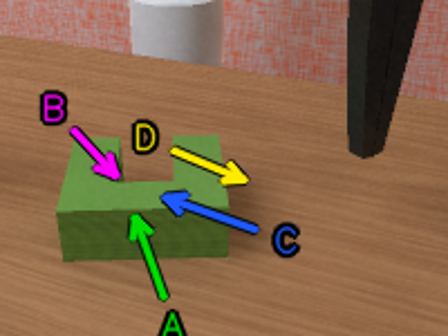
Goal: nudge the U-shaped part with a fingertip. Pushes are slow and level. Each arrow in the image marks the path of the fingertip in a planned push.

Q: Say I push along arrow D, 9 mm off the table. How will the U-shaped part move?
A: It slides, and turns clockwise by about 25° (seen from above).
